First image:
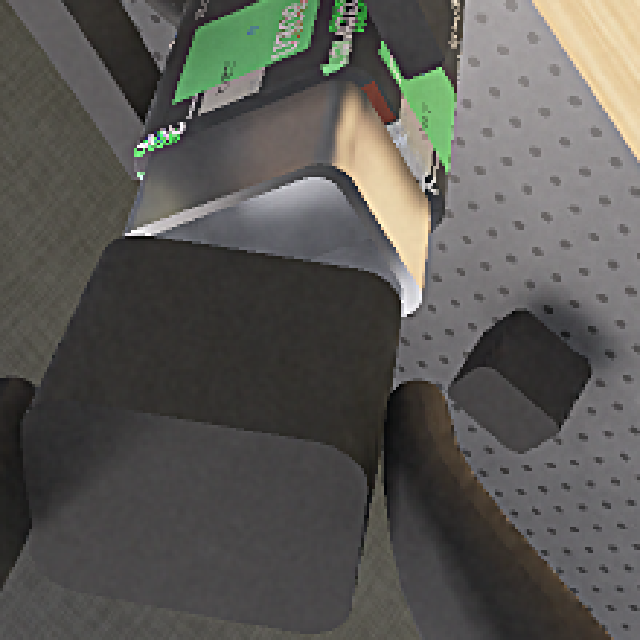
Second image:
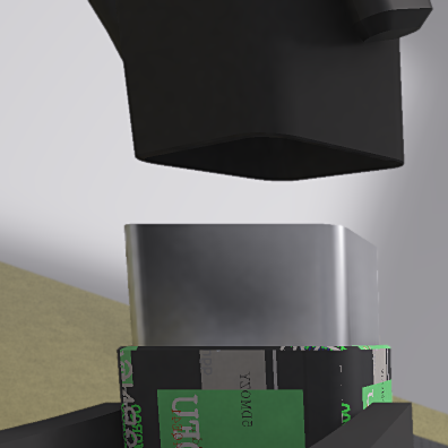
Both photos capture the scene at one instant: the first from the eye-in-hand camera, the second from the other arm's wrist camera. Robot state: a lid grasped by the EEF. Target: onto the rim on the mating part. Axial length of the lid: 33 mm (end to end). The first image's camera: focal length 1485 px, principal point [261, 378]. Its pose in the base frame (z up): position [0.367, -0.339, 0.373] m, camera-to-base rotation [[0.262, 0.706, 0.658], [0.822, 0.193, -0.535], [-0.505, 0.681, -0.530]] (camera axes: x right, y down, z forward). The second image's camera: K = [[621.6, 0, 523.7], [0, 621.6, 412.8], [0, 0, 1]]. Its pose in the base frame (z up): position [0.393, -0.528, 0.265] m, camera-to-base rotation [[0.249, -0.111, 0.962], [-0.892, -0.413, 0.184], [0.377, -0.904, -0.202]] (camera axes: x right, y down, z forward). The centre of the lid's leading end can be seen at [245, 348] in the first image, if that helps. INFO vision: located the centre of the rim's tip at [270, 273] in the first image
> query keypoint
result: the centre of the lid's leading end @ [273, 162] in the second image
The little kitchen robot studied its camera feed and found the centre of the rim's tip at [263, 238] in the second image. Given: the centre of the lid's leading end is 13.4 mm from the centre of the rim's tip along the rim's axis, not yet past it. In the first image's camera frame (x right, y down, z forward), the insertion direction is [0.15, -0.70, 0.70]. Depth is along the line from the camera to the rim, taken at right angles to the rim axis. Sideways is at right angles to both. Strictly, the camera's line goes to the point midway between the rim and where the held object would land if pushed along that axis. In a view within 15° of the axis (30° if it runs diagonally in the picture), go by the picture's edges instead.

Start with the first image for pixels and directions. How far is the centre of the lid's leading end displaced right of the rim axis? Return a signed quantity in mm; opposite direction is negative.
-1.0
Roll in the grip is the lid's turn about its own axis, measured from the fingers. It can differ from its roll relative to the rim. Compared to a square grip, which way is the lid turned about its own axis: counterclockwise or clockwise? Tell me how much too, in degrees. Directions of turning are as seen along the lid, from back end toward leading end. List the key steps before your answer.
Across its leading end, its midline runs from [100, 324] to [394, 373]
Square in the fingers, that would run from [101, 332] to [395, 365]
So it's rolled about 4° clockwise
=> clockwise, 4°
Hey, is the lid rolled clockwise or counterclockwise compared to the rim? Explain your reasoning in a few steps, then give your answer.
Across its leading end, its midline runs from [100, 324] to [394, 373]
Matched to the rim, that would run from [123, 387] to [379, 306]
So it's rolled about 32° clockwise
=> clockwise
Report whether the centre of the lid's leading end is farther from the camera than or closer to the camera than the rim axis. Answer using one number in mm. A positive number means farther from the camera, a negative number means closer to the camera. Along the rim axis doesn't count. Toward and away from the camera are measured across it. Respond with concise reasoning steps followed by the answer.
The first image: leading end at [245, 348], rim at [270, 273]
The second image: leading end at [273, 162], rim at [263, 238]
Let g be the gap along the axis, d the offset away from the first image's camera, and s the offset to the right in the first image
s ≈ -1.0 mm
In the first image it looks 10.4 mm out along the axis: 0.67 g + 0.74 d = 10.4
In the second image it looks 13.2 mm out along the axis: 0.99 g - 0.07 d - 0.13 s = 13.2
Solving: g = 13.3 mm, d = 2.0 mm
=> 2.0
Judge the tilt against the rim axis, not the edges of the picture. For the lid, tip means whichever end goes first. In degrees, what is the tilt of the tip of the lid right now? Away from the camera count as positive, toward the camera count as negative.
+4°
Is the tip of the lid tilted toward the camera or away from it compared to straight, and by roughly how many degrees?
Away from the camera, 4°
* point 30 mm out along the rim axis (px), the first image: [236, 430]
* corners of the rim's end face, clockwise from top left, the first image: [108, 239], [337, 154], [432, 307], [212, 375]
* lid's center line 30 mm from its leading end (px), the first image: [195, 505]
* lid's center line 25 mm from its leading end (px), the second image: [261, 8]
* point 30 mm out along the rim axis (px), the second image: [255, 62]
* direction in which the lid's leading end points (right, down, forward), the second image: [0.00, 0.98, 0.21]
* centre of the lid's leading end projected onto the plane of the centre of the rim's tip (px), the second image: [276, 239]
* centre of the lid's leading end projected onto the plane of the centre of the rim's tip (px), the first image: [260, 282]
